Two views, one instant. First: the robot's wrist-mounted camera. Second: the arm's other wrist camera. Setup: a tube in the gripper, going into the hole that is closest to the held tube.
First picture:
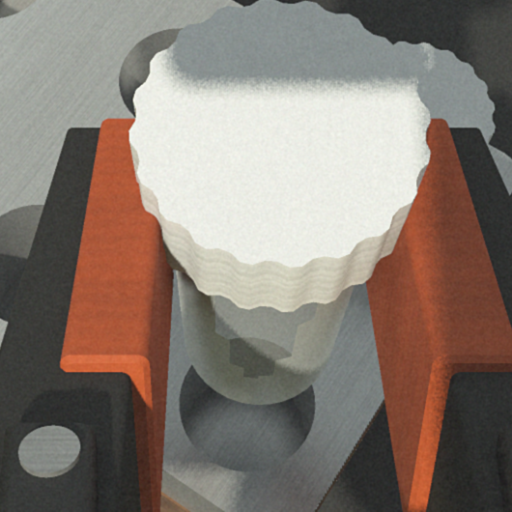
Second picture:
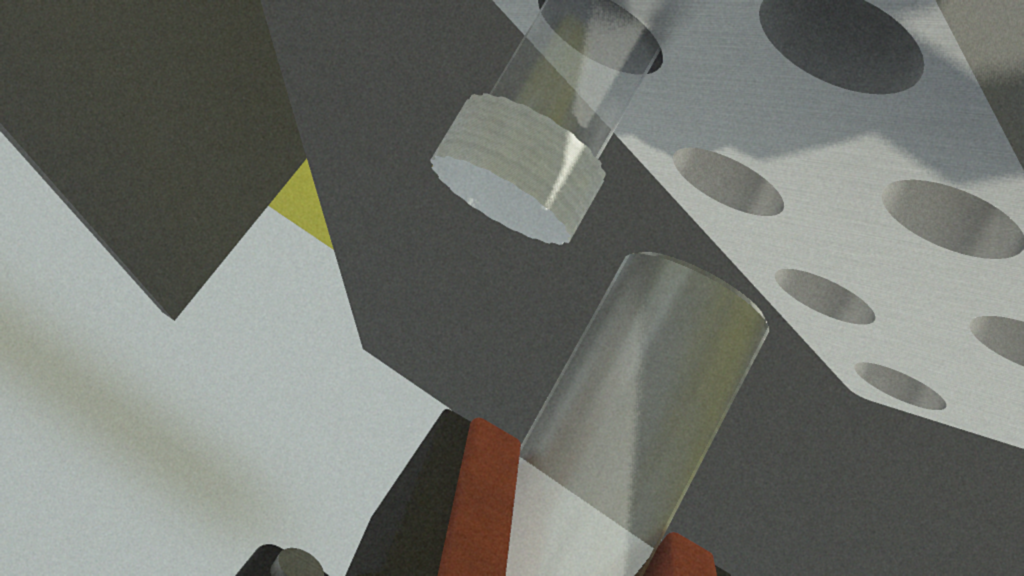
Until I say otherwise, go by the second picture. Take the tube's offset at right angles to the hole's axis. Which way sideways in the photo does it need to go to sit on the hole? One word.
right
